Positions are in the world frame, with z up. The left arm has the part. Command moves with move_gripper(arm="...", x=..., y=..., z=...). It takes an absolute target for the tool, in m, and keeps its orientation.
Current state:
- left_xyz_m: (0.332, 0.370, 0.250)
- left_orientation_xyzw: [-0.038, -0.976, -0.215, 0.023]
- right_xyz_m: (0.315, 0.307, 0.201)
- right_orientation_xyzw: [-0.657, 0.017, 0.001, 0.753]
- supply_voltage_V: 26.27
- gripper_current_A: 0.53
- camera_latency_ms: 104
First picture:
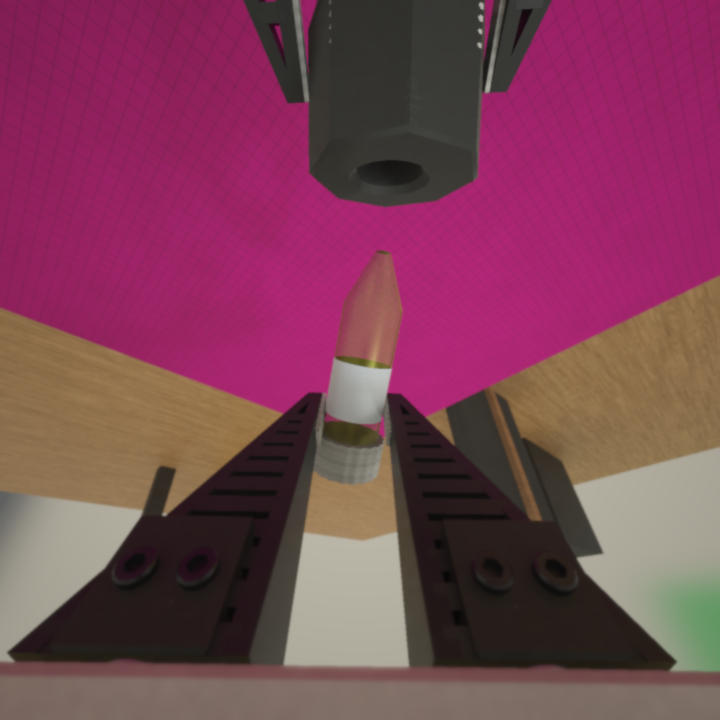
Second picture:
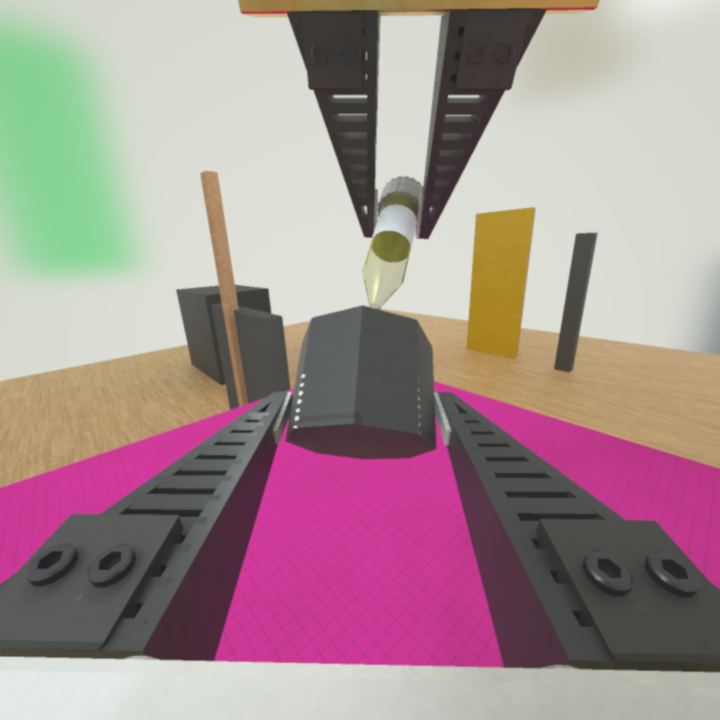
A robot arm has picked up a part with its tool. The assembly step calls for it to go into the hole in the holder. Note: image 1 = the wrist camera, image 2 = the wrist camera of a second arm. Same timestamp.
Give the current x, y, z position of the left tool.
(0.332, 0.370, 0.250)
